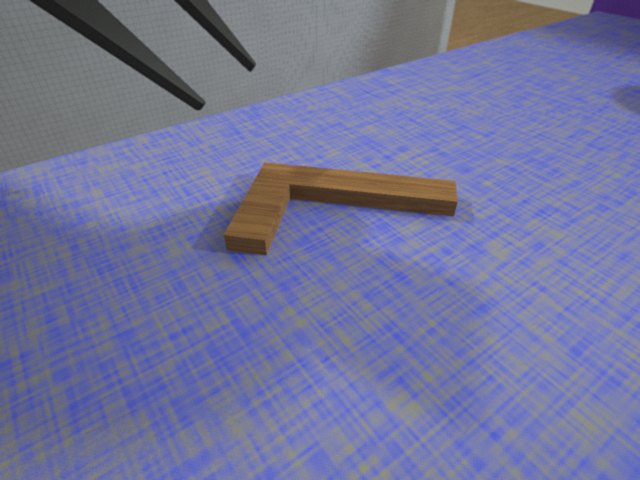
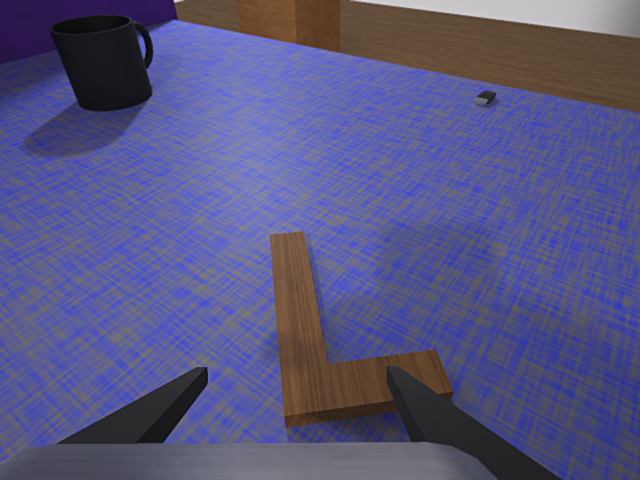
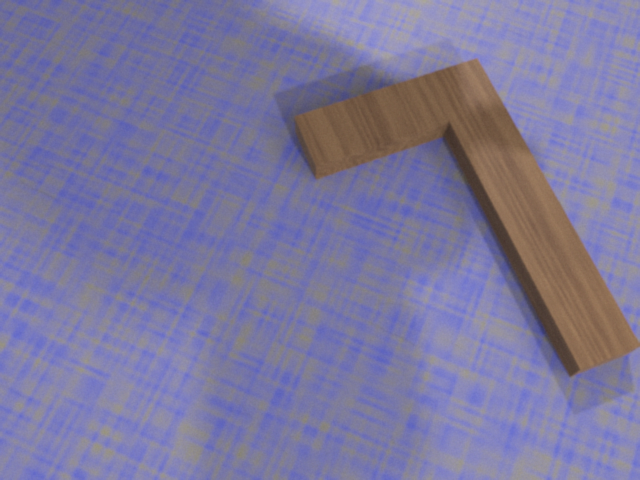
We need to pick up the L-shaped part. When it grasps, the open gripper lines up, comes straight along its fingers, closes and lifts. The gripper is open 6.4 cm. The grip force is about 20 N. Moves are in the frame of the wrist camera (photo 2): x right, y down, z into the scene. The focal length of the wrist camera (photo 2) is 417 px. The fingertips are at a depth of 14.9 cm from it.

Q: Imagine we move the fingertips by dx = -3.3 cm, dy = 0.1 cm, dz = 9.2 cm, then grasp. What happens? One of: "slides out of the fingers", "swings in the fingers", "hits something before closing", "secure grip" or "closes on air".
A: hits something before closing

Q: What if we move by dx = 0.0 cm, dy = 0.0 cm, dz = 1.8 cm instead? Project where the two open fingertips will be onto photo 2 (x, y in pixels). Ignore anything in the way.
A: [219, 360] and [379, 359]

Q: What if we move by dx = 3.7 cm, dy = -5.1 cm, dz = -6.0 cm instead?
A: [304, 226] and [604, 223]
